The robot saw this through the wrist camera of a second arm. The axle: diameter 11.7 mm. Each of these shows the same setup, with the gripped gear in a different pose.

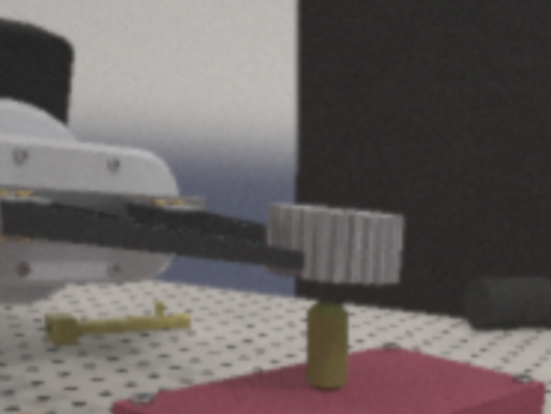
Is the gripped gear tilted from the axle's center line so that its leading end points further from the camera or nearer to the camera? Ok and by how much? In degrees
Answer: 3° nearer

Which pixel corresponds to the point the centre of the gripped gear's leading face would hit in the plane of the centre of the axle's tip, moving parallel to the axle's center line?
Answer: (332, 305)

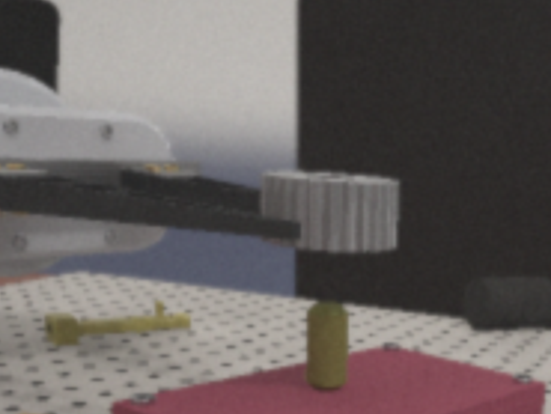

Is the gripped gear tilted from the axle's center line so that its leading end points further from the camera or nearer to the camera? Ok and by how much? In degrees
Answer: 0°

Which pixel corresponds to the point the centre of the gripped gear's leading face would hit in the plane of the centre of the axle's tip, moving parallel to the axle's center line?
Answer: (328, 304)

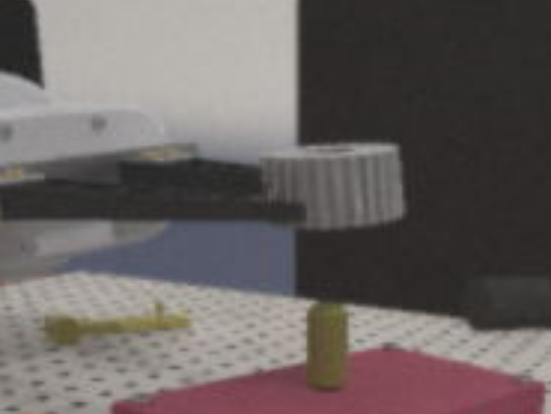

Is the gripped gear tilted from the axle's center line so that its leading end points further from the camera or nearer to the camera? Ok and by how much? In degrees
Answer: 3° further

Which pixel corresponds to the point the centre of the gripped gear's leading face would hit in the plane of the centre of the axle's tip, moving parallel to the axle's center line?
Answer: (334, 305)

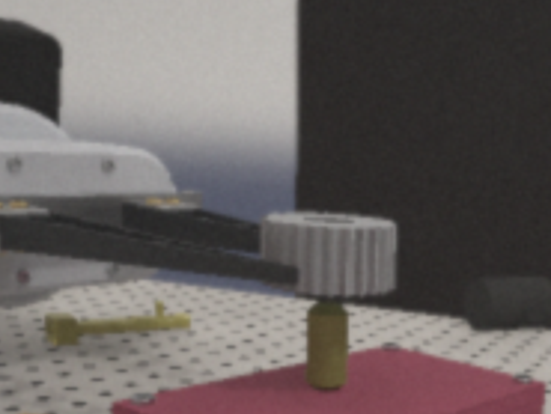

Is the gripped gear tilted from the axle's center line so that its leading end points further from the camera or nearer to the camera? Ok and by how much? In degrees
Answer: 0°

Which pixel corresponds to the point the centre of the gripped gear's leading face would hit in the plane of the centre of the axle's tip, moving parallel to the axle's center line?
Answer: (327, 304)

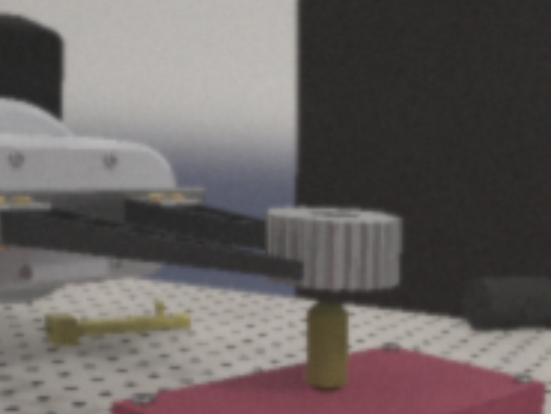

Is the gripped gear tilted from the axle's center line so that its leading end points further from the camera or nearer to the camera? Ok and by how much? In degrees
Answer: 0°

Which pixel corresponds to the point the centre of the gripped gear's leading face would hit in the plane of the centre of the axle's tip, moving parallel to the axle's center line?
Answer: (331, 305)

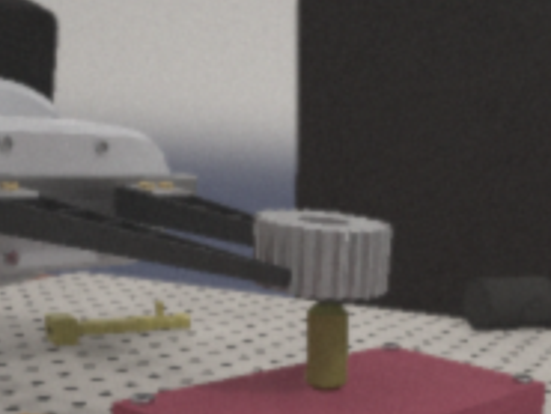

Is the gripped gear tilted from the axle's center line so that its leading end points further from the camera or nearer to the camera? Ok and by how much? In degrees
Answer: 2° further

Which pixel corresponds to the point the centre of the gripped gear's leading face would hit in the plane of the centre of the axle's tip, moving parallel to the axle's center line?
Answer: (319, 305)

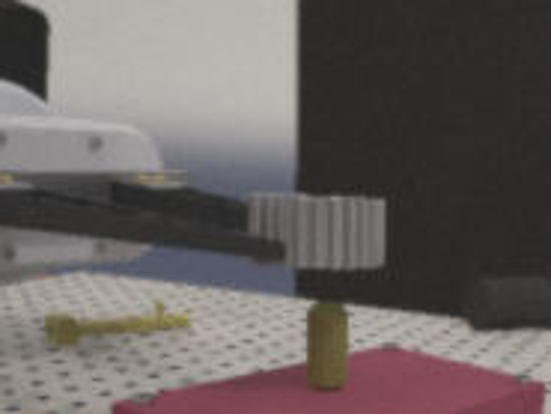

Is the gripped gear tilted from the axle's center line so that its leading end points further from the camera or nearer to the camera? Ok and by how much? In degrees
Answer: 4° nearer

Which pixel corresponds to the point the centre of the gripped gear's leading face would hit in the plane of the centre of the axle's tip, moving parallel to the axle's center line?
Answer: (315, 305)
